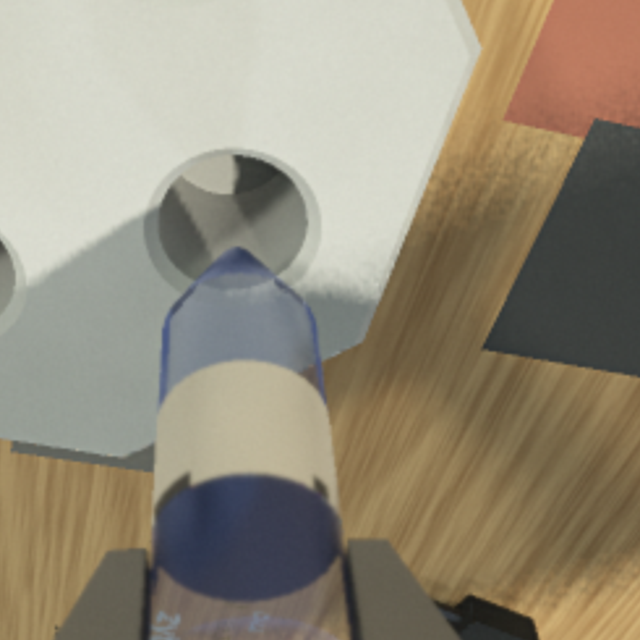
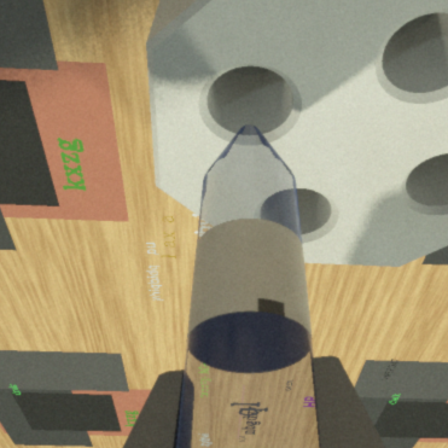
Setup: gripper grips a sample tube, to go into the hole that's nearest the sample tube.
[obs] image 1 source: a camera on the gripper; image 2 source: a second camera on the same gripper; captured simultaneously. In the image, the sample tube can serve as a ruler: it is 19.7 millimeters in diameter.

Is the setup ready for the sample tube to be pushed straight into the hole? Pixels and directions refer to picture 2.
Yes. It's lined up and straight, so slide it straight in.
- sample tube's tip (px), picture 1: x=236, y=262
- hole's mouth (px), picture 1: x=232, y=232
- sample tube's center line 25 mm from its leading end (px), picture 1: x=240, y=376
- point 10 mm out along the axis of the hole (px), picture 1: x=234, y=271
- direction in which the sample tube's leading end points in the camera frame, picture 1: [-0.01, -0.72, 0.69]
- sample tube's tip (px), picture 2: x=249, y=132
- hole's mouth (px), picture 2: x=250, y=107
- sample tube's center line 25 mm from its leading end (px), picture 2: x=249, y=213
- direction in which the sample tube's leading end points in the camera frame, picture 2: [0.00, -0.63, 0.77]
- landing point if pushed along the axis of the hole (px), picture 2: x=249, y=109
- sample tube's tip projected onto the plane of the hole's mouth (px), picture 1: x=235, y=228
